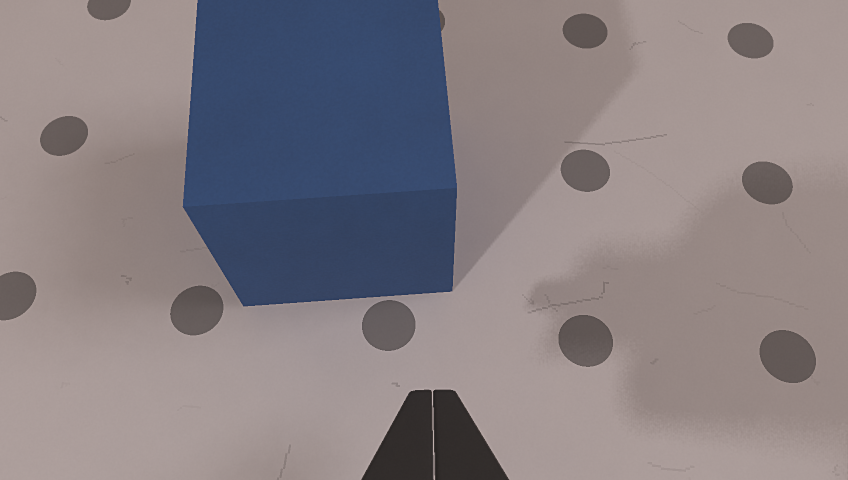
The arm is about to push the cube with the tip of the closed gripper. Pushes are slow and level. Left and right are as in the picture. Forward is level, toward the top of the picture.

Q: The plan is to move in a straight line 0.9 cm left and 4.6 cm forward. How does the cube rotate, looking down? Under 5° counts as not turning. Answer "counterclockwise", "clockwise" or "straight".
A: counterclockwise

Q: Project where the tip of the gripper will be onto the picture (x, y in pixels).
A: (393, 202)

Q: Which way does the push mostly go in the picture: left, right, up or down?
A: up

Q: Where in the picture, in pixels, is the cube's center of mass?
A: (333, 154)

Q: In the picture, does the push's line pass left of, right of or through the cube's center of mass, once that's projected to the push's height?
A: Right of it

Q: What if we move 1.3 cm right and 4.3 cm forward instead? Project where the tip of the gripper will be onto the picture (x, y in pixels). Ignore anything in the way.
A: (487, 213)

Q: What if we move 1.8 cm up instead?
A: (432, 372)

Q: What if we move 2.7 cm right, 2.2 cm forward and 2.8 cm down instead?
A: (537, 337)
